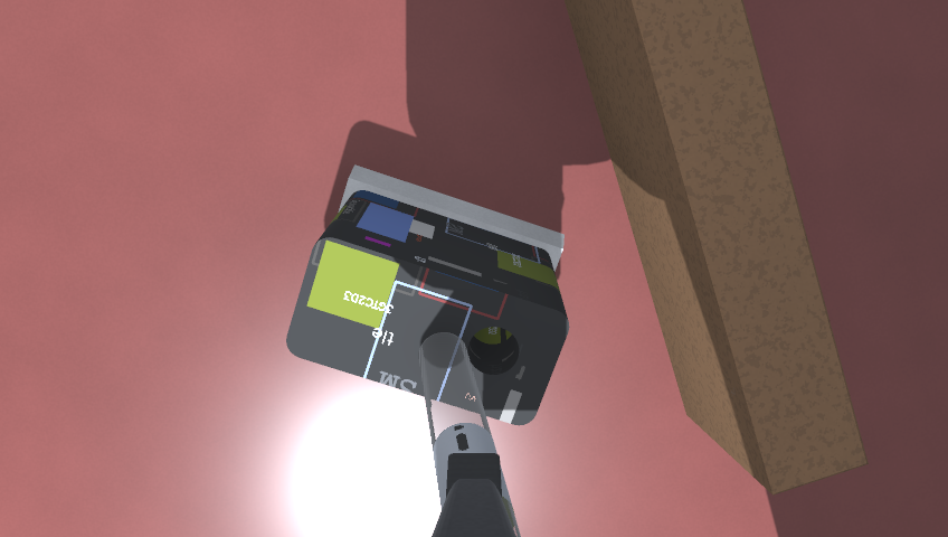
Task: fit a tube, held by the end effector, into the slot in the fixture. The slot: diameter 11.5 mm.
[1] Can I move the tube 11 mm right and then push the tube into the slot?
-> No. Tilt the tube's back end 8° left, pivoting on its tip. Then make that move, and slide it straight in.
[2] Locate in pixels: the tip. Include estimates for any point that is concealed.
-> (442, 353)
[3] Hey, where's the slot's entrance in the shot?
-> (493, 351)
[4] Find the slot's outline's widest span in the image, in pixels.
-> 51 px
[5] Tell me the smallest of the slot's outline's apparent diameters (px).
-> 48 px
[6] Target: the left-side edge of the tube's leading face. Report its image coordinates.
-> (420, 353)
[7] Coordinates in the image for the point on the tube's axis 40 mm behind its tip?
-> (462, 443)
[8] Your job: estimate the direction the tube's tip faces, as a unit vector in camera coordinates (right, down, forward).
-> [-0.12, -0.30, 0.94]
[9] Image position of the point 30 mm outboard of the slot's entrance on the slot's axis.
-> (495, 409)
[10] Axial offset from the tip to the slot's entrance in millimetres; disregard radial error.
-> 2 mm
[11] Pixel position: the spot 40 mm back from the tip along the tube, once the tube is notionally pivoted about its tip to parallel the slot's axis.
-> (432, 438)
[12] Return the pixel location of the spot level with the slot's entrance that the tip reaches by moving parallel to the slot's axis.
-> (443, 349)
